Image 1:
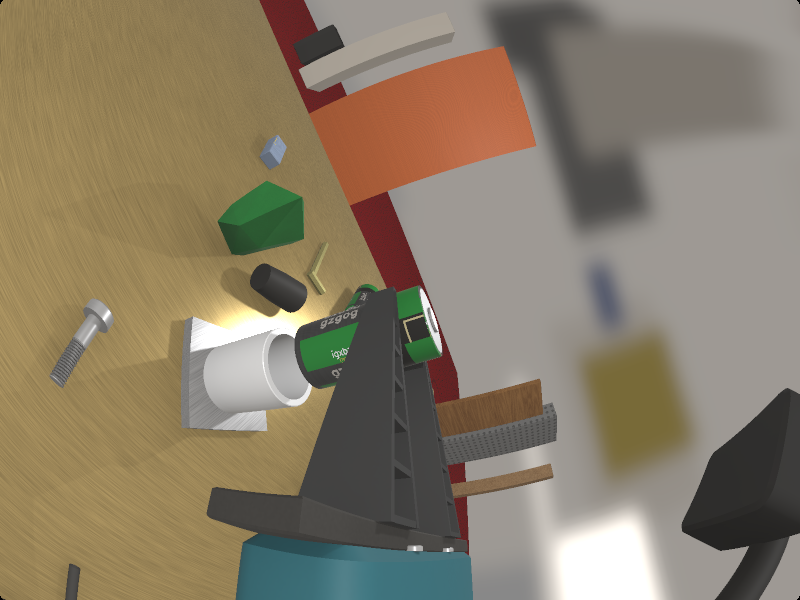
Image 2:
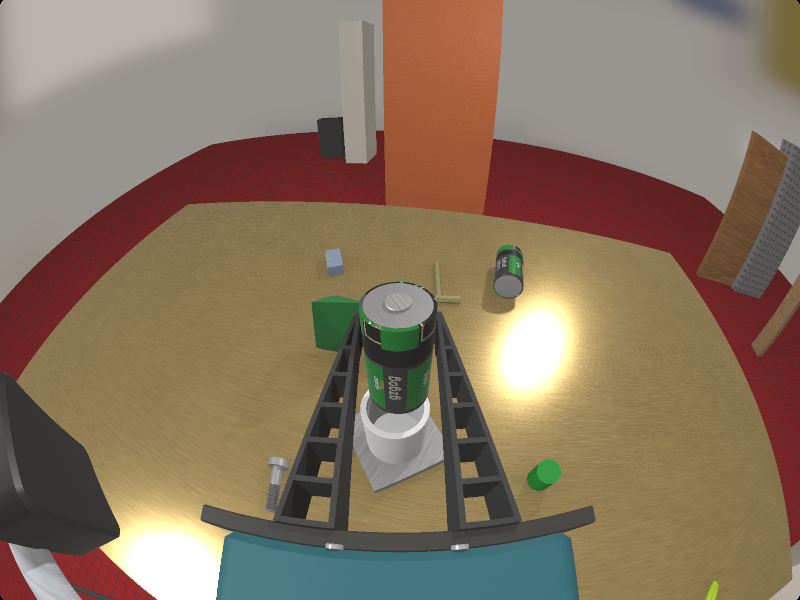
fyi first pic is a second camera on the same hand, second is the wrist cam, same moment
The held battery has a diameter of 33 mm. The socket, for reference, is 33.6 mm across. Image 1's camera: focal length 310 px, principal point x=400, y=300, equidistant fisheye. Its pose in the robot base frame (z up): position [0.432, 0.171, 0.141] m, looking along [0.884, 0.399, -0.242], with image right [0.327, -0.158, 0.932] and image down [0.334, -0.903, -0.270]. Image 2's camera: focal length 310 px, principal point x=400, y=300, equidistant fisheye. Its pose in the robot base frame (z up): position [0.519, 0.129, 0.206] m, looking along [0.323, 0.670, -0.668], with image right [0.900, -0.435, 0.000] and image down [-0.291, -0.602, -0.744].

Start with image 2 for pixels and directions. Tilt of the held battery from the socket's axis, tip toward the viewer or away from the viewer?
Toward

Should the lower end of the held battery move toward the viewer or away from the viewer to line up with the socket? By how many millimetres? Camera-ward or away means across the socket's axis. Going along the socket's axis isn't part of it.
Toward, 4.9 mm
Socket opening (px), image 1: x=290, y=366
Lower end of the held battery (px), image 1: x=313, y=356
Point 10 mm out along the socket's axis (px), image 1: x=306, y=362
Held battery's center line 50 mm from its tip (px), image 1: x=408, y=327
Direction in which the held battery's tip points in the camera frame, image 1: [-0.93, 0.31, 0.20]
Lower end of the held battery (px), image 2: x=398, y=389
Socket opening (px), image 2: x=395, y=407
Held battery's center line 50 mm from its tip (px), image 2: x=398, y=323
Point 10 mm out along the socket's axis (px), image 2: x=394, y=398
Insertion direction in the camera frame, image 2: [0.00, 0.74, 0.67]
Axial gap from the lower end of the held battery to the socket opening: 12.0 mm
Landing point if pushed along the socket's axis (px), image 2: x=398, y=399
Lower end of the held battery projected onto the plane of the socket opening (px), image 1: x=294, y=361

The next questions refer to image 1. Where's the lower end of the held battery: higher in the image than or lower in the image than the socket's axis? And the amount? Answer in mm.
Higher, 2.2 mm

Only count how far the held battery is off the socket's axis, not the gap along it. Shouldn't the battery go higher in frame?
No
